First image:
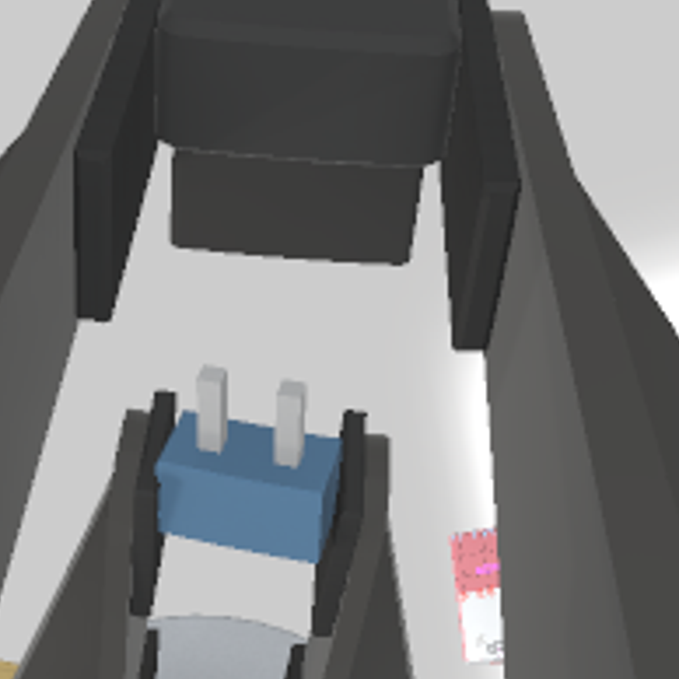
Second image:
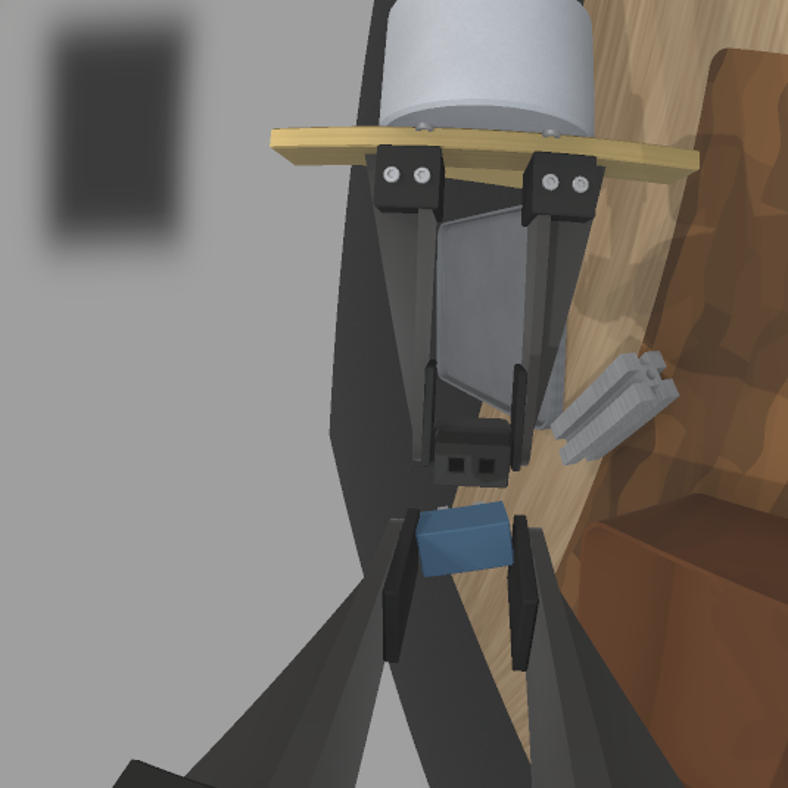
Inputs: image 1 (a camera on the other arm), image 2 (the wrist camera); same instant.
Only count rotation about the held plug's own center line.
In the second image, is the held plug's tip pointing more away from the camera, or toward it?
Away

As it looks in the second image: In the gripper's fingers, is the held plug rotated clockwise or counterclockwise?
Counterclockwise

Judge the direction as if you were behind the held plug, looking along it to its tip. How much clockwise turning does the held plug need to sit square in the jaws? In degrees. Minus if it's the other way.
11

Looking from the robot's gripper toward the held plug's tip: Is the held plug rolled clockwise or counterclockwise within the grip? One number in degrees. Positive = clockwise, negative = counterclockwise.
-11

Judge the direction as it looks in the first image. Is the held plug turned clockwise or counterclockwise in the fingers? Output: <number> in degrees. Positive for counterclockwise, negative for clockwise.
-11
